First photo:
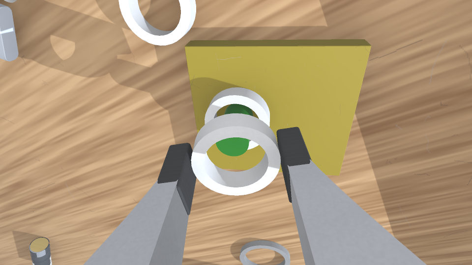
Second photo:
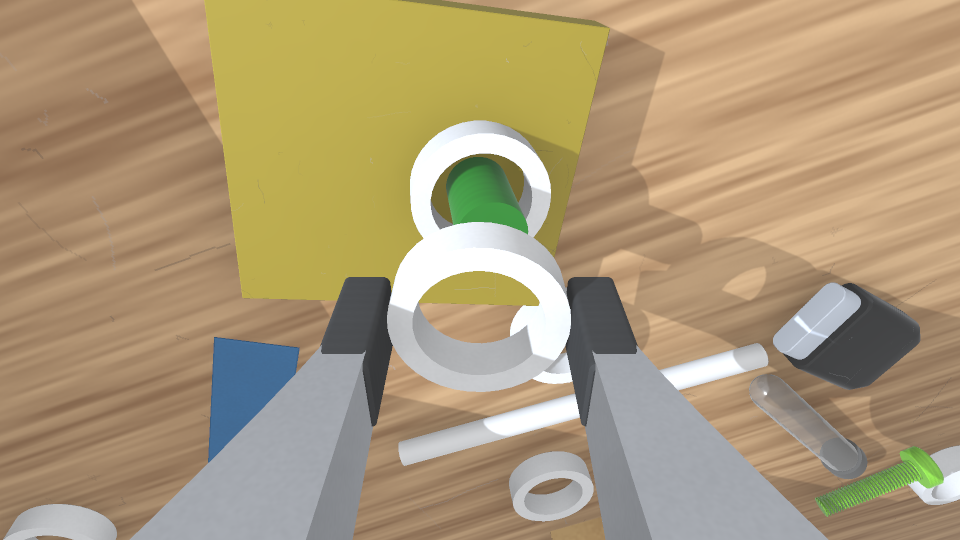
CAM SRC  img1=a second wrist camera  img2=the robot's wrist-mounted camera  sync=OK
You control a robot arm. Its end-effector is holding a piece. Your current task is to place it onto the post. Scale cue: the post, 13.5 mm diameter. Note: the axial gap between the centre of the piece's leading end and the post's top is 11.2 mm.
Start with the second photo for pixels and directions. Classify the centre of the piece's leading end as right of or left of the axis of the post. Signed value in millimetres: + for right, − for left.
-5.2

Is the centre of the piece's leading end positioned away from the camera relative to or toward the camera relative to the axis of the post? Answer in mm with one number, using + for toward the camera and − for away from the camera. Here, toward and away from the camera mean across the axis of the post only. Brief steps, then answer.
The second photo: leading end at (479, 296), post at (492, 235)
The first photo: leading end at (235, 149), post at (232, 143)
Let g be the gap along the axis, d the offset away from the second photo's camera, and s the offset to the right in the second photo
s ≈ -5.2 mm
In the second photo it looks 9.2 mm out along the axis: 0.51 g + 0.86 d + 0.04 s = 9.2
In the first photo it looks 1.7 mm out along the axis: 0.61 g - 0.65 d + 0.45 s = 1.7
Solving: g = 11.2 mm, d = 4.3 mm
So: -4.3

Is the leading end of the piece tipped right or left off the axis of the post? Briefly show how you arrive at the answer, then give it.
Leading end at (479, 296)
10 mm back along its center line: (479, 334)
If it were straight, that would be at (487, 333)
The difference has a component of 8.4 px left
At about 6.41 px/mm, that's 8.4 / 6.41 = 1.3 mm
Its tail end leans asin(1.3 / 10) = 7° that way, so its leading end points right
So: Right
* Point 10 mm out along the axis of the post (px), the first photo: (228, 159)
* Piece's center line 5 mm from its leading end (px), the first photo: (235, 158)
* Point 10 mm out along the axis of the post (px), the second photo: (501, 264)
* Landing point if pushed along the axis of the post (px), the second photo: (471, 261)
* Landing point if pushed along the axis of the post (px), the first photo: (239, 131)

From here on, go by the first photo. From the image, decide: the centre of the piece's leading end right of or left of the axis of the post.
Right

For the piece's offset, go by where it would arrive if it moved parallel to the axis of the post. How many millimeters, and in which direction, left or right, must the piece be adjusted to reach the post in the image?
1.9 mm, left
